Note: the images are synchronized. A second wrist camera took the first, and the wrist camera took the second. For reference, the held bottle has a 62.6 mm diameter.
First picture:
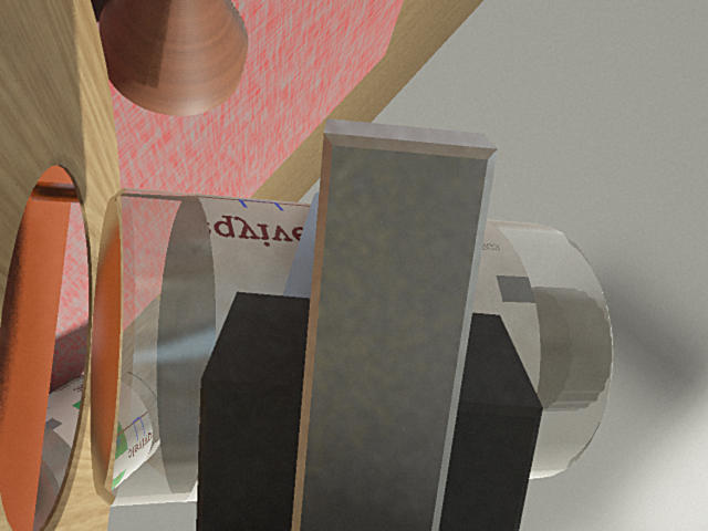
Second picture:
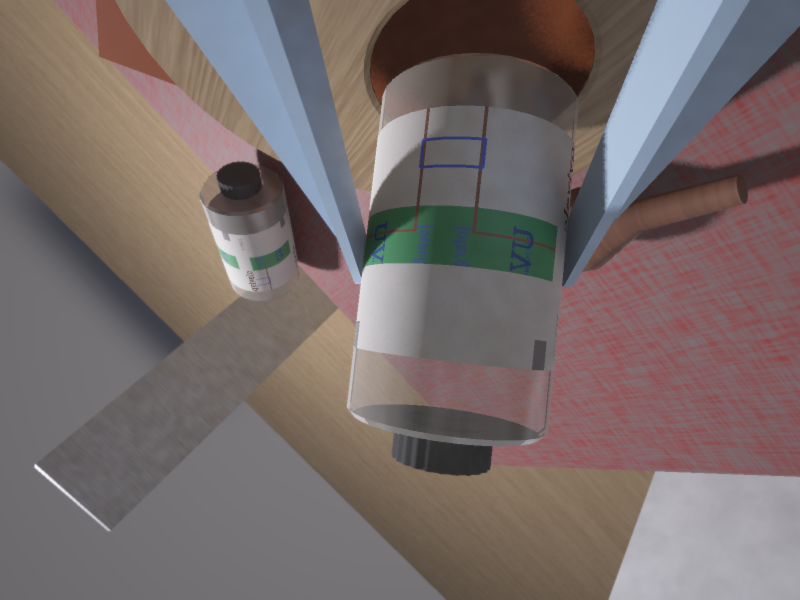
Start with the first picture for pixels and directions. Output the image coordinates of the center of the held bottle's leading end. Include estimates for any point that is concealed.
[103, 343]

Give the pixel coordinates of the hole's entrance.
[58, 348]

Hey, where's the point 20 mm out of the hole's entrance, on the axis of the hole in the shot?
[163, 352]

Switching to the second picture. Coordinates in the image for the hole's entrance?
[478, 80]

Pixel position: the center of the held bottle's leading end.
[477, 106]

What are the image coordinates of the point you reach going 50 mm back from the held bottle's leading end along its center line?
[461, 257]

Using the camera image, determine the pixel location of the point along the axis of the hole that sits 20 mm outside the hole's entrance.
[478, 131]

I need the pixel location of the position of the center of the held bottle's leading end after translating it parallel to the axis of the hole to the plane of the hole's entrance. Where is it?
[477, 87]

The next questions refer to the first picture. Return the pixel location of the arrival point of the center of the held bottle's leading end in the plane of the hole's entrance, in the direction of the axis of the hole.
[62, 341]

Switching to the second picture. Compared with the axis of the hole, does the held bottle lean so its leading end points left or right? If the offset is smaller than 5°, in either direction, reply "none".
Right

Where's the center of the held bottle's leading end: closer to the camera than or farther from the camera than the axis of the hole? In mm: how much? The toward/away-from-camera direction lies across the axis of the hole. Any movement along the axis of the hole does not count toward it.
Farther, 3 mm

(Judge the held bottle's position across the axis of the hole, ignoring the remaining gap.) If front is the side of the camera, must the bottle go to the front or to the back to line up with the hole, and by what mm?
To the front, 3 mm.

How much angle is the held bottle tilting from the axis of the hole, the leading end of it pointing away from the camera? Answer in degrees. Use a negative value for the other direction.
-14.0

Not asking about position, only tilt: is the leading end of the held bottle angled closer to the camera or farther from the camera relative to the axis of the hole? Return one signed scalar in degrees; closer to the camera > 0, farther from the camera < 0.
14.0
